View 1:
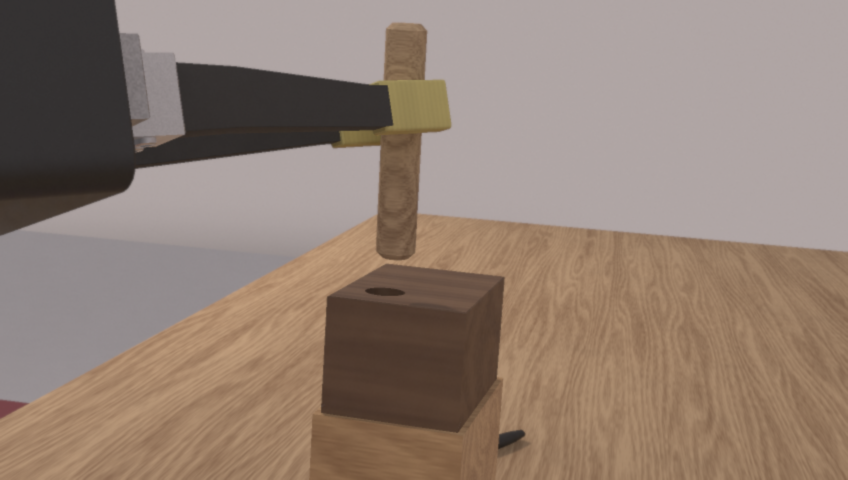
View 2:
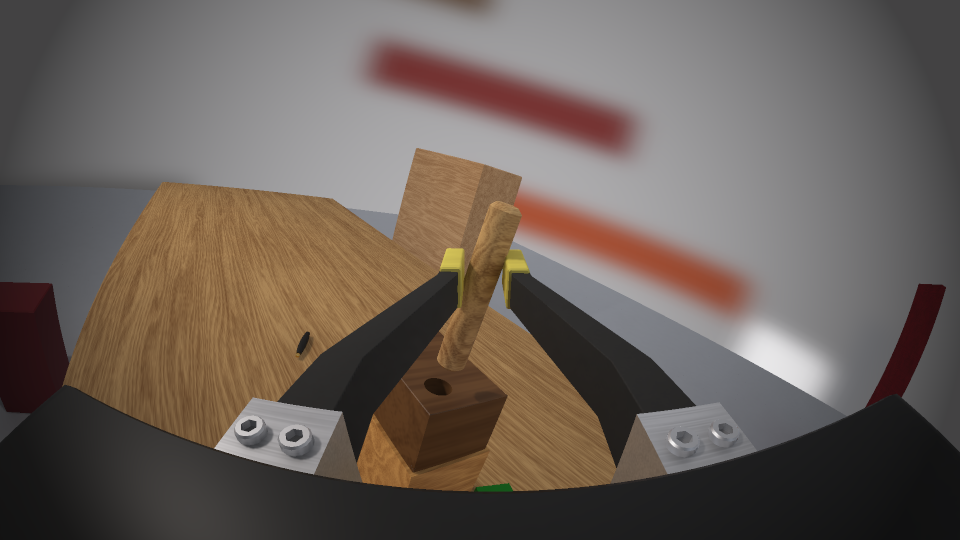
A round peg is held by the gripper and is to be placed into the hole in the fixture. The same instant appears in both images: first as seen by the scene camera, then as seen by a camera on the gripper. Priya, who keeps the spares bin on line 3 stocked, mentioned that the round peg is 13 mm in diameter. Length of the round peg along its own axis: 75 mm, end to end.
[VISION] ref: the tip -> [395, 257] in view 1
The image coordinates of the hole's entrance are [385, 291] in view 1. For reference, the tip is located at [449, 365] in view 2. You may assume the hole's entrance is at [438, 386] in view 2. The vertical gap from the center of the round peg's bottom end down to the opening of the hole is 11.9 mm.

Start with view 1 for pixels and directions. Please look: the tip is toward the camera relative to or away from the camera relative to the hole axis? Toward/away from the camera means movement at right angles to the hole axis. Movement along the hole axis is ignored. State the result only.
toward
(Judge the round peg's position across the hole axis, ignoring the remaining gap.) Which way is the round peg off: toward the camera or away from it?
Toward the camera, 1 mm.
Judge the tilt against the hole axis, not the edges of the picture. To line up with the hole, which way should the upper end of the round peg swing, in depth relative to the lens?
Away from the lens
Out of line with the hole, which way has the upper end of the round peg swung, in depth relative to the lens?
Toward the lens
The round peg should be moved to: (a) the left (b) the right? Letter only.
a
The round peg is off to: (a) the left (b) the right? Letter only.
b
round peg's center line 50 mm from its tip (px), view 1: [402, 102]
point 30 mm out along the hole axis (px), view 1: [390, 201]
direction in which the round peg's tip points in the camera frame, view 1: [-0.05, 0.98, 0.21]
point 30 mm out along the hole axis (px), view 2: [454, 330]
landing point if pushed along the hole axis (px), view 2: [443, 386]
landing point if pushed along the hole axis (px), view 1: [393, 292]
